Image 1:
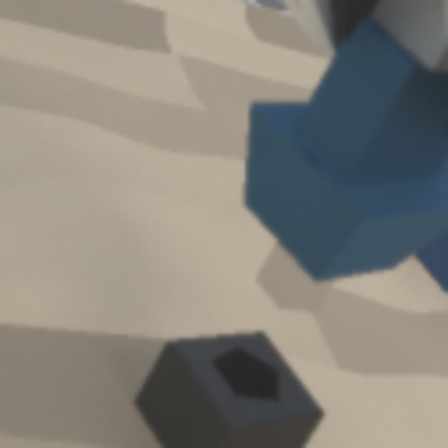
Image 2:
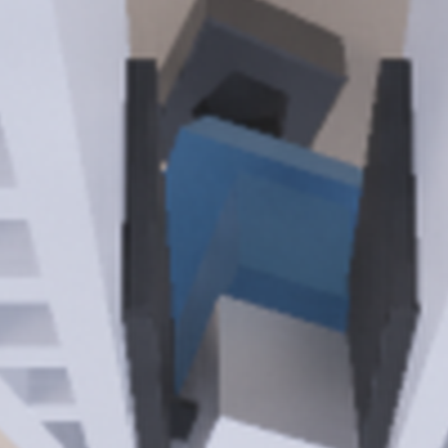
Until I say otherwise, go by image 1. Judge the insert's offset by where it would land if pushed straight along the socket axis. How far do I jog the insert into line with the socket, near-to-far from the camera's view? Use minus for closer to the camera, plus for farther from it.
+1 mm
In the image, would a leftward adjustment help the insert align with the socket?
No
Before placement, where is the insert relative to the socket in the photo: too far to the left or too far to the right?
It's too far to the left.
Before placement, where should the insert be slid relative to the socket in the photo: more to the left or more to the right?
It should be slid more to the right.
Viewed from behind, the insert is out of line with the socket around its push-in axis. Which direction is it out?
Counterclockwise
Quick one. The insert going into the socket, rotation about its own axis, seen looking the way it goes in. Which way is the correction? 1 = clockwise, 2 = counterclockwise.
1
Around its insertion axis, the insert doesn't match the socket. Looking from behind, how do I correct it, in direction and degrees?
Clockwise by 6°
